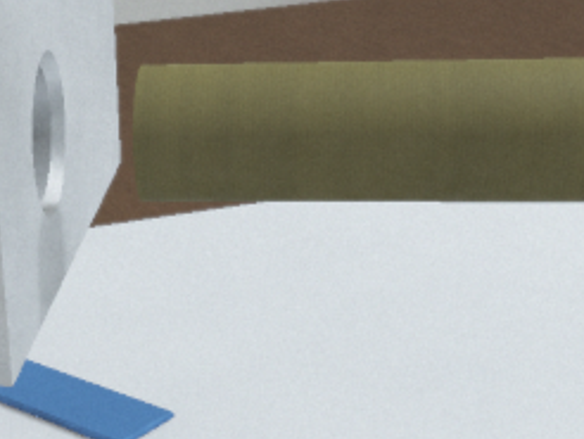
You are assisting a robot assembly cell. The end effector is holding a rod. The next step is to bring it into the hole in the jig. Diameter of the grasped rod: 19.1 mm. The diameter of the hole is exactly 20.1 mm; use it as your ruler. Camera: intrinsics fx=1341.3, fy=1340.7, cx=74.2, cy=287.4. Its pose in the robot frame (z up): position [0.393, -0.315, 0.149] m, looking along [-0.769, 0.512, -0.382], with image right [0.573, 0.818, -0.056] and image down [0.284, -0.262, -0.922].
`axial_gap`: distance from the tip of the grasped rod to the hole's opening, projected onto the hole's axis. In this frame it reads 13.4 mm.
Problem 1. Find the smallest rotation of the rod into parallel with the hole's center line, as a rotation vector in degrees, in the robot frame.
[0, 0, 0]

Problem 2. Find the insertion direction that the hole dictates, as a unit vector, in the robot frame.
[-0.71, -0.71, 0.00]

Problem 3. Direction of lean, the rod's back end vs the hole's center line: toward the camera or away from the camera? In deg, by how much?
0°

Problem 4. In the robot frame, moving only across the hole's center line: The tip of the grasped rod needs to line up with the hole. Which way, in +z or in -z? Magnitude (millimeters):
0.0 mm

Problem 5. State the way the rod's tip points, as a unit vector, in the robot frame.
[-0.71, -0.70, 0.00]
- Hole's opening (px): (49, 134)
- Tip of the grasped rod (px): (142, 133)
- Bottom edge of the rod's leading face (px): (142, 200)
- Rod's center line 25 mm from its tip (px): (323, 132)
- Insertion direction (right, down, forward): [-0.98, -0.02, 0.18]
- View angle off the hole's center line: 78°
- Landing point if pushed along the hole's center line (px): (49, 133)
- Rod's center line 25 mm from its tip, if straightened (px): (323, 132)
